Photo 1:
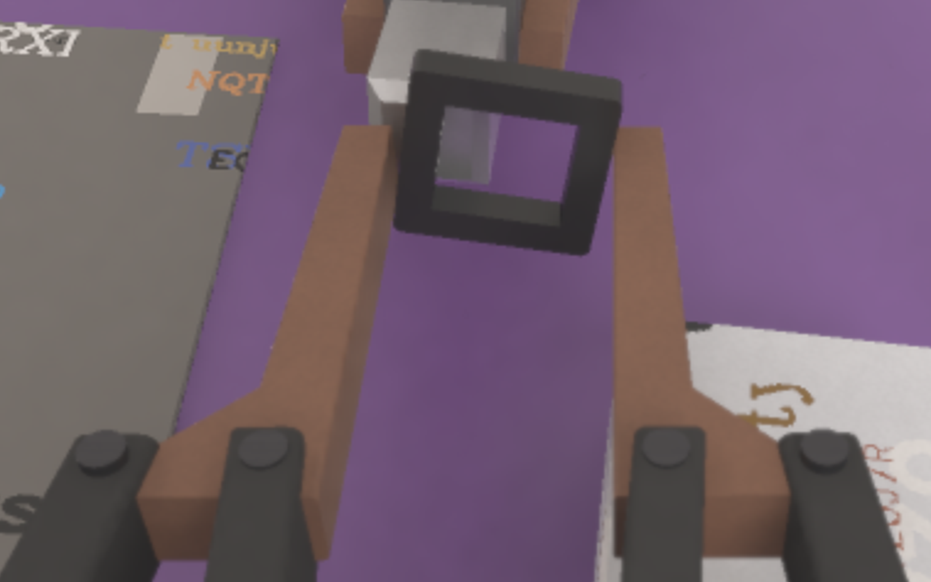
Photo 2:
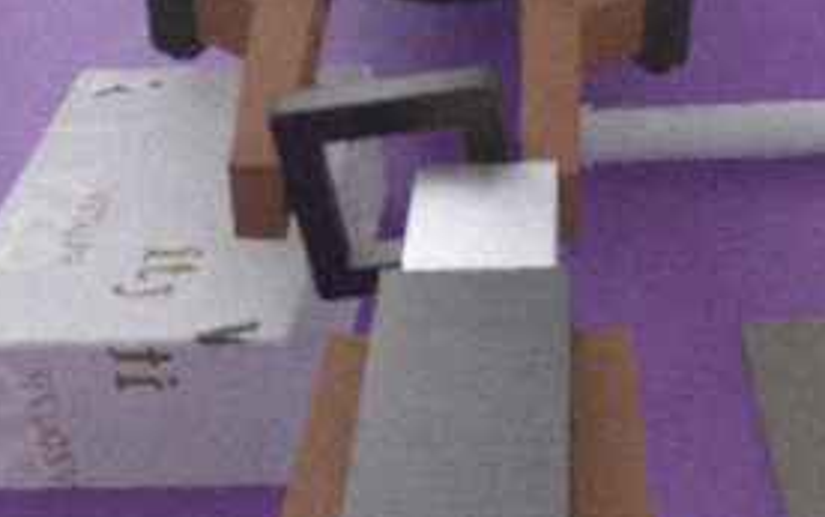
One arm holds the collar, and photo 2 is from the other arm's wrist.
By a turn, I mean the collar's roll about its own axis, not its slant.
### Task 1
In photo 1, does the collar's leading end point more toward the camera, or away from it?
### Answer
away

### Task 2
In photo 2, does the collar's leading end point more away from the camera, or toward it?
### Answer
toward

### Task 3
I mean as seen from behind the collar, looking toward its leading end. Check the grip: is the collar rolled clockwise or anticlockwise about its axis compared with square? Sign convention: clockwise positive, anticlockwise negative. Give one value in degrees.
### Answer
10.3

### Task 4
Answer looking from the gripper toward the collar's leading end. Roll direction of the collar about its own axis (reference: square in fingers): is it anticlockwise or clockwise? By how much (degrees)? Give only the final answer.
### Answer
10.3 degrees clockwise
